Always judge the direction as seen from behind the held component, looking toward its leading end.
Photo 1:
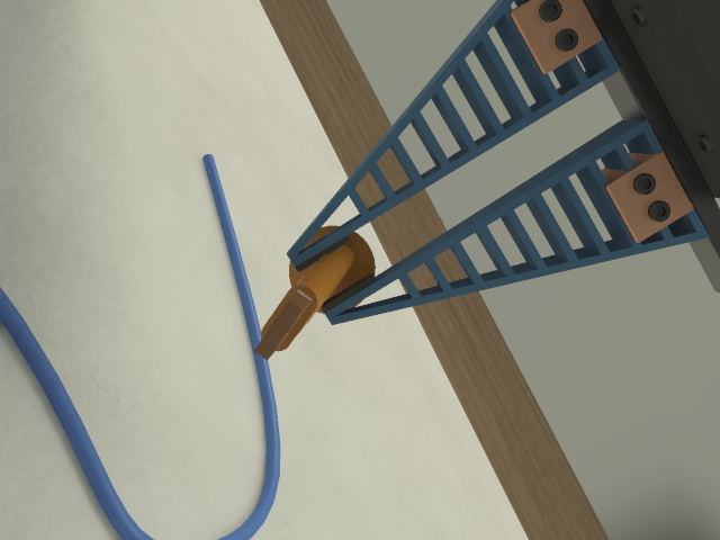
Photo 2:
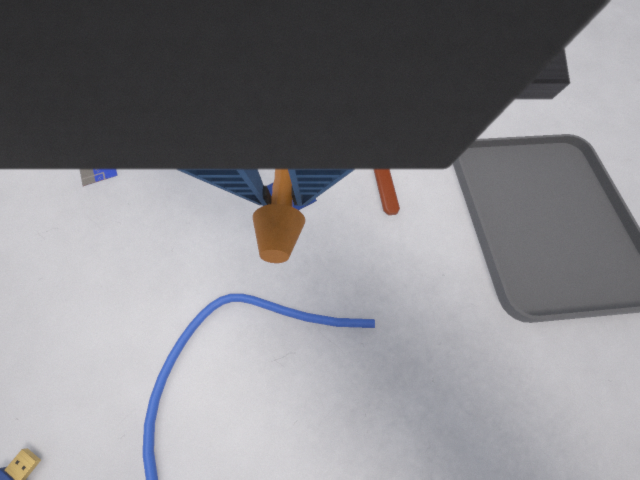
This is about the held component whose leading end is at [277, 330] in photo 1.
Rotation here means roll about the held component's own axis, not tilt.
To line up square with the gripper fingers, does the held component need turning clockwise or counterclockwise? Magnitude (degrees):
Counterclockwise, 24 degrees
